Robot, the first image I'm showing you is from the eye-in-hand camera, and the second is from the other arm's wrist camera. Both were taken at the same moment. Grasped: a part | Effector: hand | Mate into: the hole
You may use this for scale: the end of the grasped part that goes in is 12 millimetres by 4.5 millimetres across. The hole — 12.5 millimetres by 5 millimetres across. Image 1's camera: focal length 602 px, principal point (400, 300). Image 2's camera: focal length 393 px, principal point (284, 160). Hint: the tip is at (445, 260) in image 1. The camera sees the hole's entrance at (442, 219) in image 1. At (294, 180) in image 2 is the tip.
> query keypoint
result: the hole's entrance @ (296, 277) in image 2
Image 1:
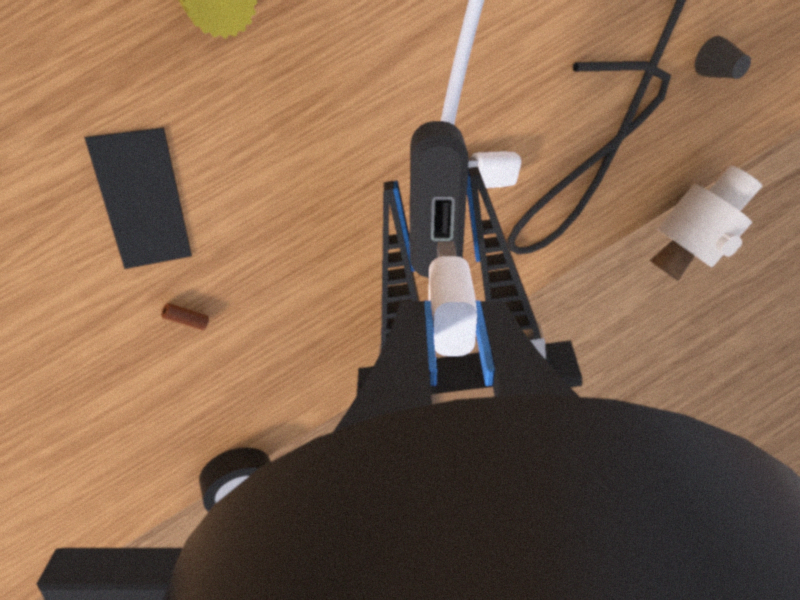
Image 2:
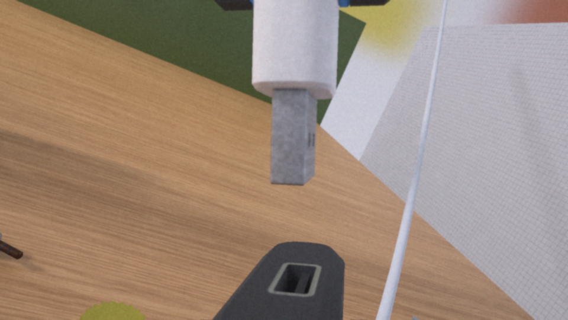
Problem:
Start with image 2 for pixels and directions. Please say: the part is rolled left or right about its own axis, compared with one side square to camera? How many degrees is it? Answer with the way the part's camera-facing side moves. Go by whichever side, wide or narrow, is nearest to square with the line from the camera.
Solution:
9° left
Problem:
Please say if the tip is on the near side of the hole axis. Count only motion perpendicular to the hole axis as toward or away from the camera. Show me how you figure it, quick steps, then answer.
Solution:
Image 2: tip at (294, 180), hole at (296, 277)
Image 1: tip at (445, 260), hole at (442, 219)
Let g be the gap along the axis, d the offset away from image 2's camera, and s the offset to the right in image 2
s ≈ -0.8 mm
In image 2 it looks 13.0 mm out along the axis: 0.94 g + 0.34 d = 13.0
In image 1 it looks 11.4 mm out along the axis: 0.41 g - 0.91 d + 0.02 s = 11.4
Solving: g = 15.8 mm, d = -5.4 mm
So: Yes
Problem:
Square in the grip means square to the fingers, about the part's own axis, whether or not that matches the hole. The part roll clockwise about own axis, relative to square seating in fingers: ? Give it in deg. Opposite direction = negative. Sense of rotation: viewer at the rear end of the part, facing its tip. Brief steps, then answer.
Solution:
Across its tip, its midline runs from (278, 179) to (310, 181)
Square in the fingers, that would run from (278, 179) to (310, 181)
So it's rolled about 0°
So: 0
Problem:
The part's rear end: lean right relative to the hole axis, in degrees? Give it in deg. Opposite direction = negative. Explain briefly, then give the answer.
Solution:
Tip at (294, 180)
20 mm back along its center line: (298, 34)
If it were straight, that would be at (298, 35)
The difference has a component of 0.2 px right
At about 7.29 px/mm, that's 0.2 / 7.29 = 0.0 mm
Its rear end leans asin(0.0 / 20) = 0° that way
So: 0
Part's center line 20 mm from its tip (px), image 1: (450, 298)
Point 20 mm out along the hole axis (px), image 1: (447, 249)
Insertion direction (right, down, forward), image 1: [0.00, -0.52, 0.85]
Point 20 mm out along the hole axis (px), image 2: (300, 149)
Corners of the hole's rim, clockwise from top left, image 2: (287, 264), (316, 266), (307, 295), (272, 291)
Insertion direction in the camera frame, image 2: [-0.03, 1.00, 0.05]
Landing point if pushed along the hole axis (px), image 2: (291, 291)
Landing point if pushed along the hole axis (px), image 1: (441, 236)
